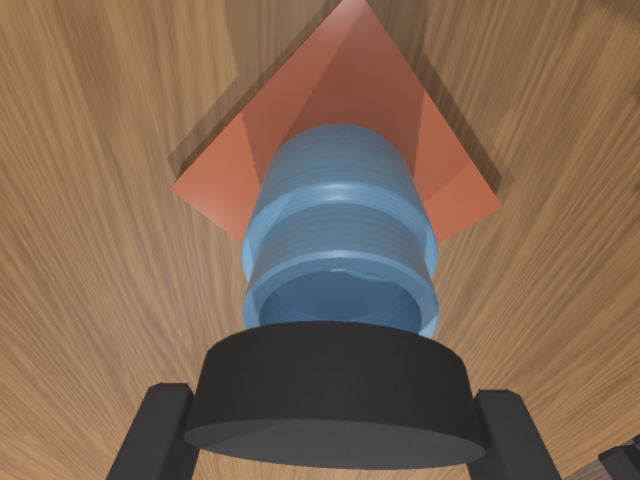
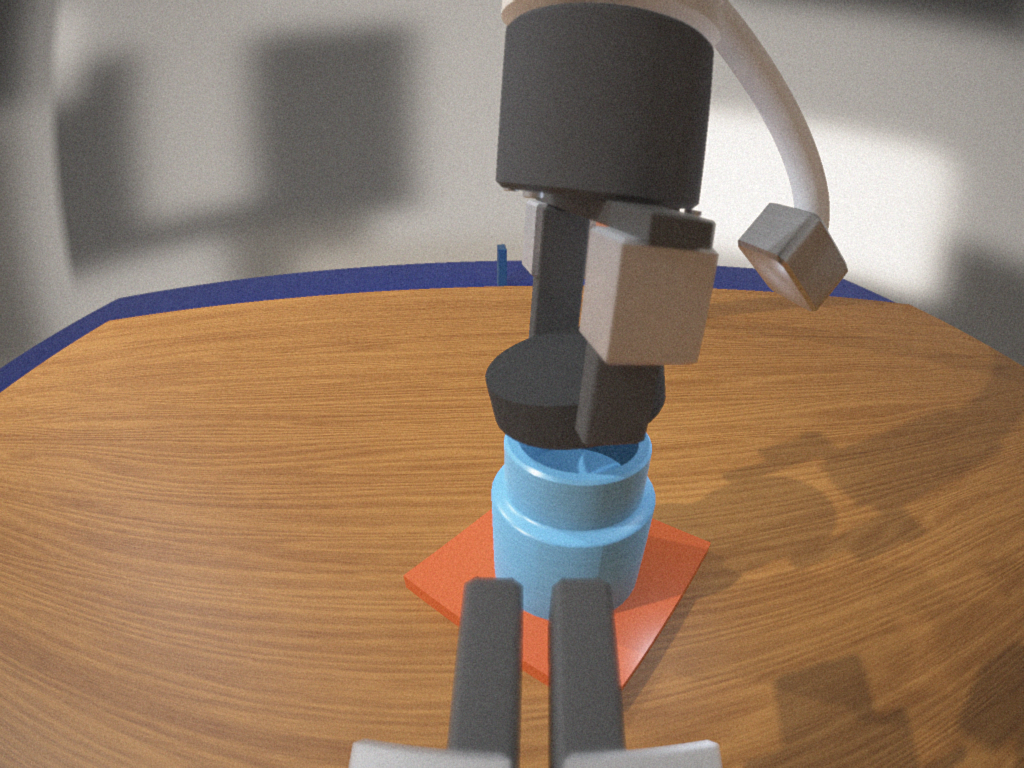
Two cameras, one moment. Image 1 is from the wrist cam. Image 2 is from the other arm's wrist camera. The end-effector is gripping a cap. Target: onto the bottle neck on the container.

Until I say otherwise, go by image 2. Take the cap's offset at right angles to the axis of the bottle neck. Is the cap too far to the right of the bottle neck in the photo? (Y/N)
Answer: N
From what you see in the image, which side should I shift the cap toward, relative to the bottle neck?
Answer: The right
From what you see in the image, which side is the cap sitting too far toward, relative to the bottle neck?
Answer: The left
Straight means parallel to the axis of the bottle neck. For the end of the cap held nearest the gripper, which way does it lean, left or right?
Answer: left
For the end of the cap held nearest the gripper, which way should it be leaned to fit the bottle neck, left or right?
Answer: right
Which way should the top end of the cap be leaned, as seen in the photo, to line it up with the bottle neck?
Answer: Right
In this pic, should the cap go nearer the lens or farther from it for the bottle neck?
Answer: Nearer
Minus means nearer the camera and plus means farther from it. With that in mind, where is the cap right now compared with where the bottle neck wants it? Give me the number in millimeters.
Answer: +1.8 mm
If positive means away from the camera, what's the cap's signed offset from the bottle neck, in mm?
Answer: +1.8 mm
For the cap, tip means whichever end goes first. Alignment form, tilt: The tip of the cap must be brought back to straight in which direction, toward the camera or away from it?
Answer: The tip must be brought back 3° toward the camera.
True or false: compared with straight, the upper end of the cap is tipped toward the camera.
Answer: True
